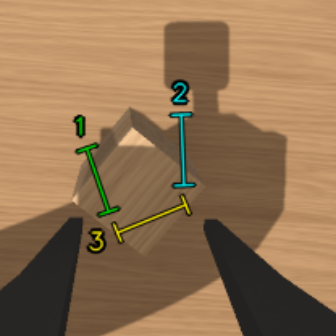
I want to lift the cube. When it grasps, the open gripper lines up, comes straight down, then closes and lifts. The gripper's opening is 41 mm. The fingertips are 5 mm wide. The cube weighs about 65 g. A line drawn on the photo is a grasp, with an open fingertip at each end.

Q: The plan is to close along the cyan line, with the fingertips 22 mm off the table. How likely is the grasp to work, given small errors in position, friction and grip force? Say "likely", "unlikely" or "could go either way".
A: unlikely
